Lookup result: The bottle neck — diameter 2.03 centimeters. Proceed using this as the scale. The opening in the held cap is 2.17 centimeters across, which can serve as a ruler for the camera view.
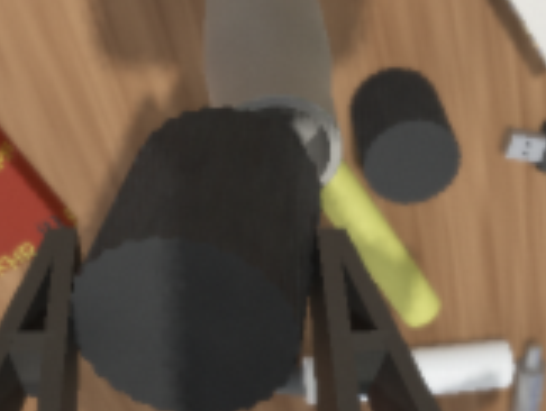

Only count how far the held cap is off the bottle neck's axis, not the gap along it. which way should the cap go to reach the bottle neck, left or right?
right
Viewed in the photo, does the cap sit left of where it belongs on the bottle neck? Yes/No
Yes
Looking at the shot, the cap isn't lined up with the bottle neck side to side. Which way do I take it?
Right
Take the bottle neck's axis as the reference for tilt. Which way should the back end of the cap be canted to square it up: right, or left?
It should be canted right.
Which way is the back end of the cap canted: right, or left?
It's canted left.
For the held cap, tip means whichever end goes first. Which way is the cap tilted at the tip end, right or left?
Right
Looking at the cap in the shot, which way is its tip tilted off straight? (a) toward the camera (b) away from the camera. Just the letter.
b
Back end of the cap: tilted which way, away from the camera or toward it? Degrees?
Toward the camera, 3°
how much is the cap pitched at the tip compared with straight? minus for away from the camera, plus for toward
-3°
